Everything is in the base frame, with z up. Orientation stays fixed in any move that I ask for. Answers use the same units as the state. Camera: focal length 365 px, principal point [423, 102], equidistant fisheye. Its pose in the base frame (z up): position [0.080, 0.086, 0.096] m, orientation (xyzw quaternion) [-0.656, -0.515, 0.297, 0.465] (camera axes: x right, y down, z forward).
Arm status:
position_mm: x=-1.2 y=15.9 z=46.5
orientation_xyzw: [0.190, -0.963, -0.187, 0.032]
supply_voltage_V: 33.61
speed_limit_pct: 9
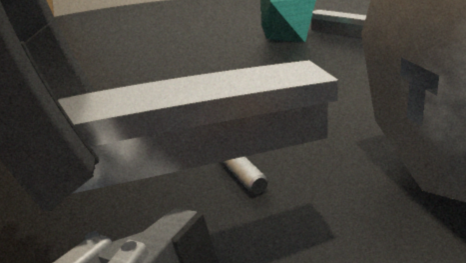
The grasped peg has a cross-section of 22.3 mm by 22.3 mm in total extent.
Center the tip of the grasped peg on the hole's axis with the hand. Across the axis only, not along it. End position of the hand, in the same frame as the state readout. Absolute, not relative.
x=-1.1 y=15.9 z=41.9
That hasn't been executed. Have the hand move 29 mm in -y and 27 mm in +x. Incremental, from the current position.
x=27.0 y=-29.0 z=0.0
